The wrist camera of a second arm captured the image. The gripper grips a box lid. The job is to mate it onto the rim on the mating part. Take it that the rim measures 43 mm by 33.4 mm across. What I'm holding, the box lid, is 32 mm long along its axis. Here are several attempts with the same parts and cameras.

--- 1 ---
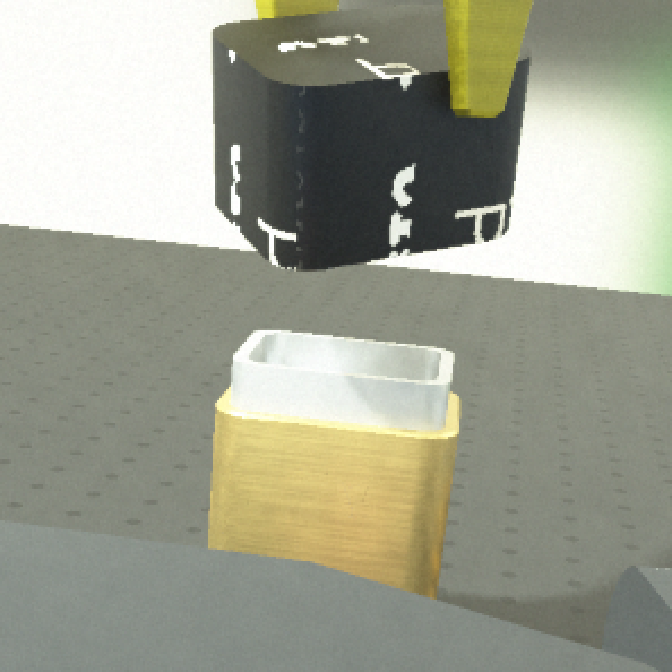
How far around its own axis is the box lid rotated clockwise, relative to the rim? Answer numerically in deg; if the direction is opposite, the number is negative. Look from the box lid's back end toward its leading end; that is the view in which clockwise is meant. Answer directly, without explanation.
-32
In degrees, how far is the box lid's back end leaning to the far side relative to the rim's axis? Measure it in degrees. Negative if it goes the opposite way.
-16
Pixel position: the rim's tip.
[347, 355]
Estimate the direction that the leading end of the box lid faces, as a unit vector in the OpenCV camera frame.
[-0.01, 0.79, 0.61]

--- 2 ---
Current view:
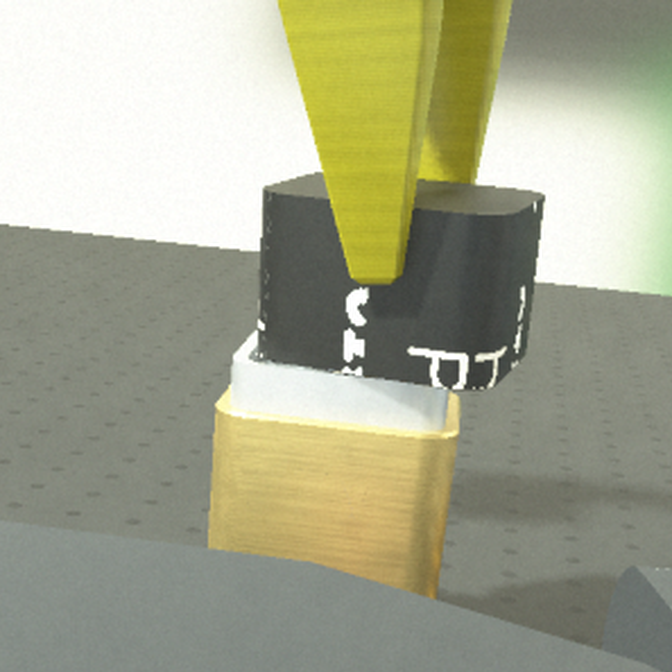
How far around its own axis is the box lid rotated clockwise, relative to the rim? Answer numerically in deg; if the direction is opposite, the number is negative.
+14
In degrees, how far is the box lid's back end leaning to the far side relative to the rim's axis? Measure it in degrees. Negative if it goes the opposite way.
-2
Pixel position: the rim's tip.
[347, 355]
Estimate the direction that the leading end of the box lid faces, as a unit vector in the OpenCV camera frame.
[-0.05, 0.92, 0.40]

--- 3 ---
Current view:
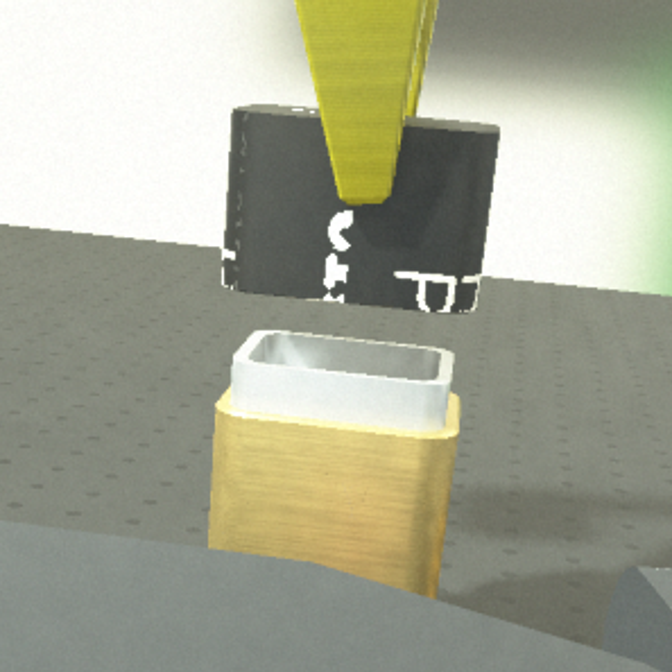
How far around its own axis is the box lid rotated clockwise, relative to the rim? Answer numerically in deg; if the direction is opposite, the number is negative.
0
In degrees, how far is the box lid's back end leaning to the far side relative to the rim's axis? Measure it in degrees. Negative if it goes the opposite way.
0
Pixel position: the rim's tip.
[347, 355]
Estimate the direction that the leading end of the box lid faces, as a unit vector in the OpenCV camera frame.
[-0.08, 0.93, 0.37]

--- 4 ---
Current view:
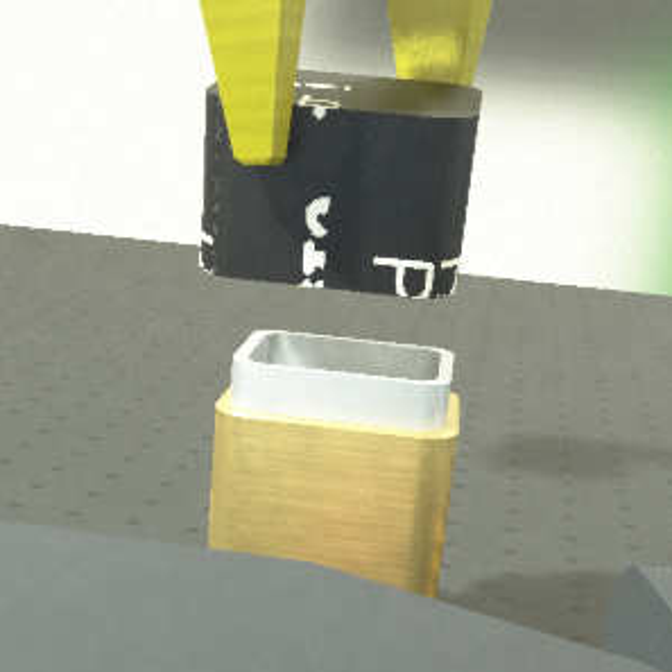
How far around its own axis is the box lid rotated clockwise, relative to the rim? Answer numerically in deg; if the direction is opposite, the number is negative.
0
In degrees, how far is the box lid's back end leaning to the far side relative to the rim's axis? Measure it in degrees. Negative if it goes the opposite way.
-7
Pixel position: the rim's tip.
[347, 355]
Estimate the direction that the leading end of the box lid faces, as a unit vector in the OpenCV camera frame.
[-0.06, 0.87, 0.48]

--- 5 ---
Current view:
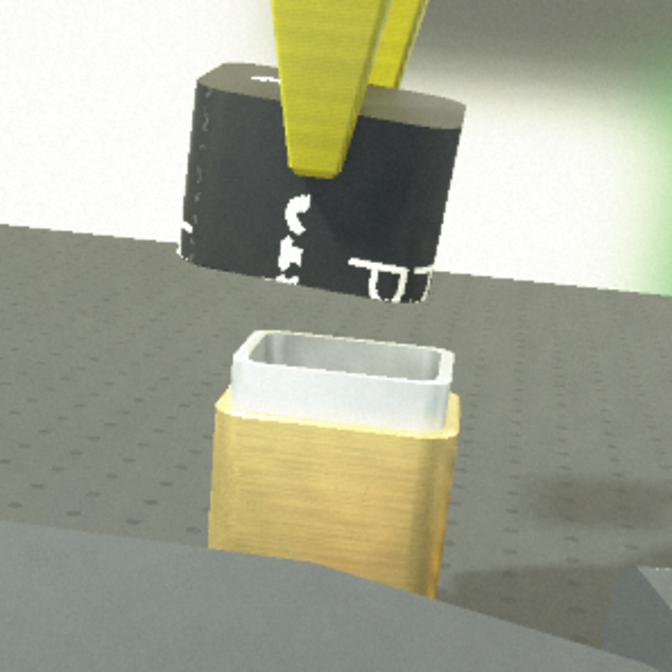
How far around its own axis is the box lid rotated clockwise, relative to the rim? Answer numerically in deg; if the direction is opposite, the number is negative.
0
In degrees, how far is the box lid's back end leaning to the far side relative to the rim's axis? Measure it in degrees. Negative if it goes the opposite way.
-7
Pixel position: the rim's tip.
[347, 355]
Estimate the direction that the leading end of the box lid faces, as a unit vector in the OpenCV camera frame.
[-0.14, 0.87, 0.47]

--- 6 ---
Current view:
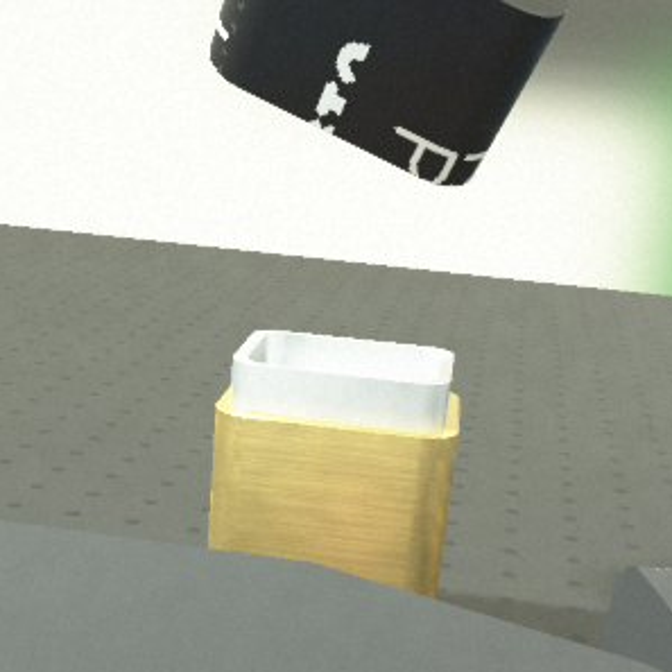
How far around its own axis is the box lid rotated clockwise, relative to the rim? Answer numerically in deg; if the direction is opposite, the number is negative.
+2
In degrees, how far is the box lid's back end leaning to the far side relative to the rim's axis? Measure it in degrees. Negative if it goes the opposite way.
-29
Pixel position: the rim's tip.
[347, 355]
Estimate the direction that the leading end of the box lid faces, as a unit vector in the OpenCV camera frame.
[-0.33, 0.57, 0.75]

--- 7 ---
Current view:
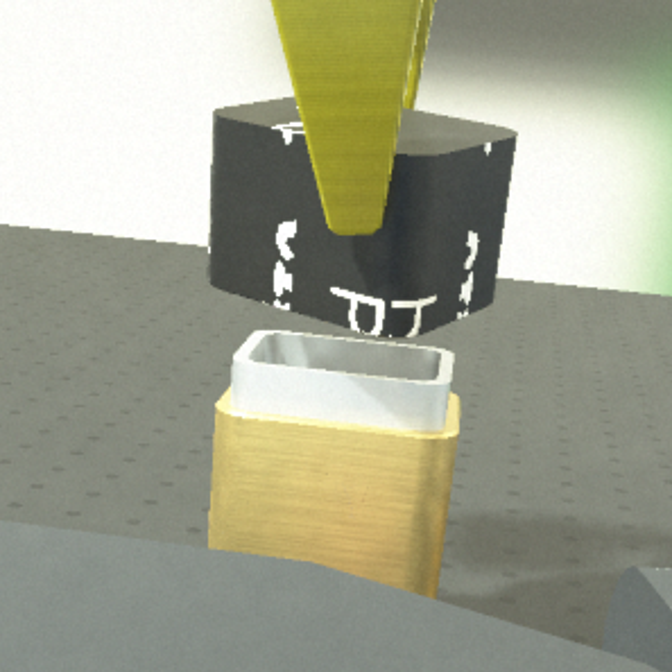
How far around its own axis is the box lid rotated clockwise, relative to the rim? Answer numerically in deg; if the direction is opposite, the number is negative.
+29
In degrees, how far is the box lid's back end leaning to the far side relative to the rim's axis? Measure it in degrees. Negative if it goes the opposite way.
-7
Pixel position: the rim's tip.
[347, 355]
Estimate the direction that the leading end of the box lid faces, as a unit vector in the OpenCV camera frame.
[-0.06, 0.88, 0.48]

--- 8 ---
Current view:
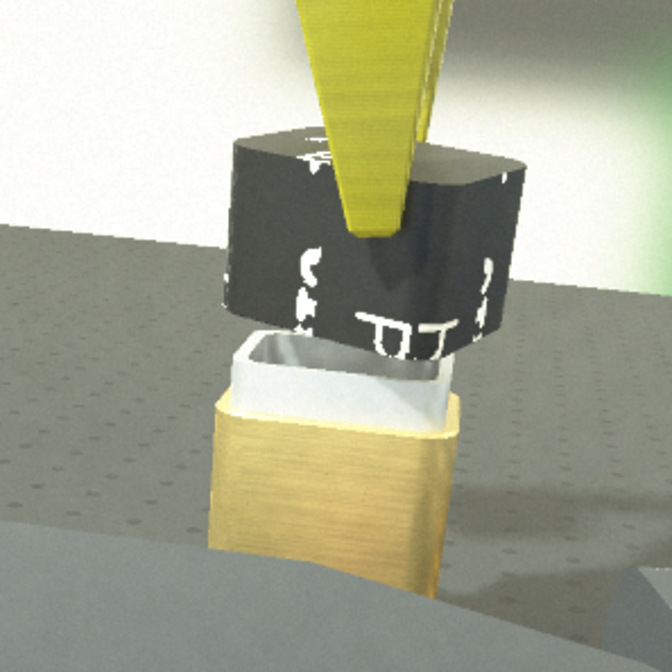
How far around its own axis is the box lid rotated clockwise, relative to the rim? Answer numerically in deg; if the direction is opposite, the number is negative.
+24
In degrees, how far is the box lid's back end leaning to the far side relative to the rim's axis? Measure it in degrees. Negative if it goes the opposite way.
-5
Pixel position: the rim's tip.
[347, 355]
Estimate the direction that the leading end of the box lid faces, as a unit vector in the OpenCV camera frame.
[-0.08, 0.89, 0.45]
